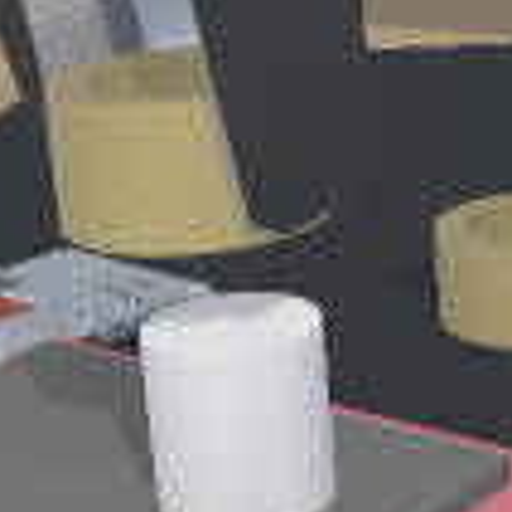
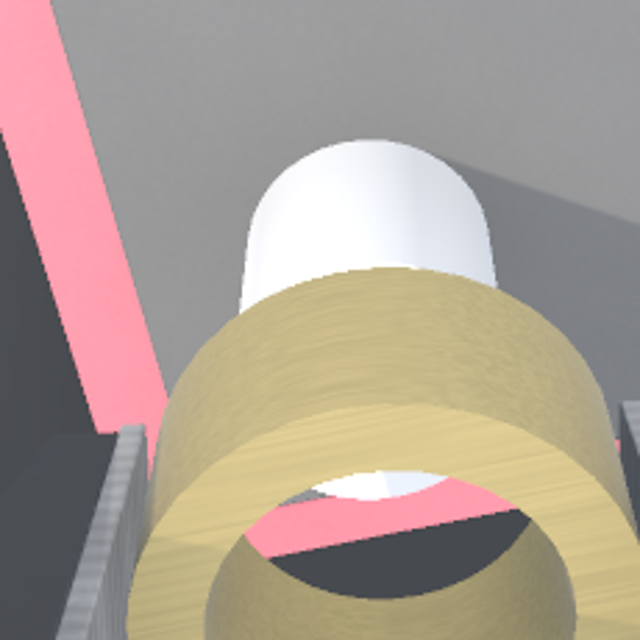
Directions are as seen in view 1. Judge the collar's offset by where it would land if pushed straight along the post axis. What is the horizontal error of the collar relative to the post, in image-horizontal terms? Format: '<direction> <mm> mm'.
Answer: left 2.5 mm
